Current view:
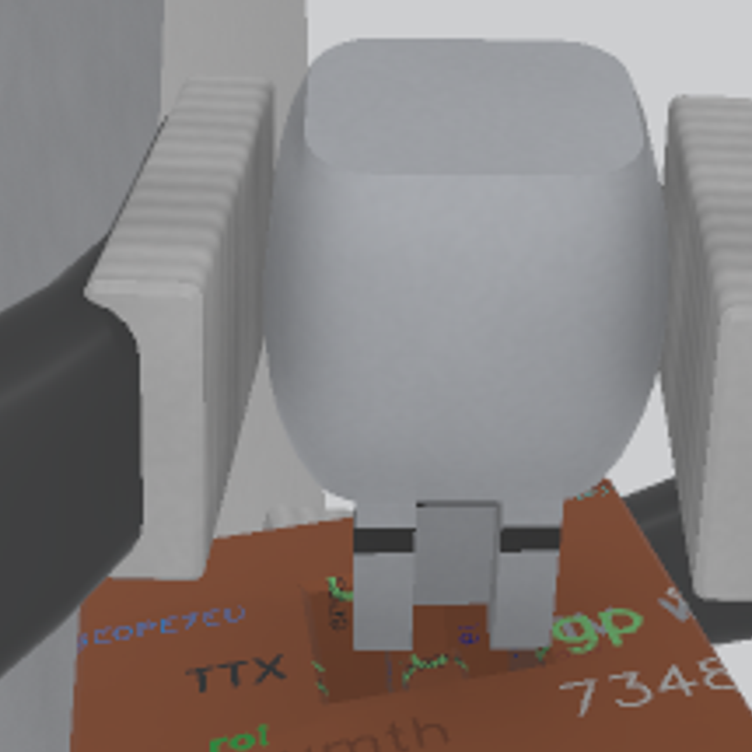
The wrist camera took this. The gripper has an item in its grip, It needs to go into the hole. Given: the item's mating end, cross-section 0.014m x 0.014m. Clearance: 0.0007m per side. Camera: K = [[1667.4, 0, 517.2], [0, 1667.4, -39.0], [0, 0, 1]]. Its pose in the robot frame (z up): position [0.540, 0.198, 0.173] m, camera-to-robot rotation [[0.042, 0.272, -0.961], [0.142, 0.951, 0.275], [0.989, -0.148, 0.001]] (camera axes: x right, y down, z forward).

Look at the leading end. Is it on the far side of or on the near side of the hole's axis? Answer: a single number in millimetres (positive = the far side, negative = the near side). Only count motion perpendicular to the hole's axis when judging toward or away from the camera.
1.0
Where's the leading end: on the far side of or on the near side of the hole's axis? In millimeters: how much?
far side, 1.0 mm
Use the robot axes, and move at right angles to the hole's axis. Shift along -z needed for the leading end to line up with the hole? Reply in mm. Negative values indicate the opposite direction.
2.1
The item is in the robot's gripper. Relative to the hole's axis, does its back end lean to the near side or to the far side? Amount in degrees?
near side, 19.9°
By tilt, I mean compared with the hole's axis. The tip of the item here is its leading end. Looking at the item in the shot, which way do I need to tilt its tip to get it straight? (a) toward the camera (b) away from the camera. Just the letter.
a
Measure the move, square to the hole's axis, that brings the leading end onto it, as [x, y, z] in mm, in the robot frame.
[1.0, -0.3, -2.1]
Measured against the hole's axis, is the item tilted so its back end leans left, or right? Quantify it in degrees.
right, 4.5°
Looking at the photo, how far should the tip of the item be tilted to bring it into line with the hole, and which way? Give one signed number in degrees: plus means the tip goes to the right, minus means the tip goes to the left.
4.5°
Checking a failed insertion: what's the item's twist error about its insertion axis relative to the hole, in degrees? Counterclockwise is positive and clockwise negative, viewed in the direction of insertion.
-8.8°
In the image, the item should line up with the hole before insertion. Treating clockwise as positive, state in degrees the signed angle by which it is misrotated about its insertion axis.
+8.8°
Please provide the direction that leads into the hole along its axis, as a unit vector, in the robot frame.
[0.12, 0.99, -0.09]
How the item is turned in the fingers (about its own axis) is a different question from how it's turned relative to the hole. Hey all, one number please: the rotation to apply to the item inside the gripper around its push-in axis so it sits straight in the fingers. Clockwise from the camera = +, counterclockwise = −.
3.8°
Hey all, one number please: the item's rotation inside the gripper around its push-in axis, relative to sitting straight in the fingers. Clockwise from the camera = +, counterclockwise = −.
-3.8°
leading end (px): (448, 574)
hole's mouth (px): (422, 620)
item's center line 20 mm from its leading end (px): (459, 370)
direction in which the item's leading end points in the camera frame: [-0.06, 0.88, 0.48]
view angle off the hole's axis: 59.6°
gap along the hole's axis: 3.0 mm
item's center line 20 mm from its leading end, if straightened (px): (431, 319)
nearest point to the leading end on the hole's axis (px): (419, 584)
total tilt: 20.4°
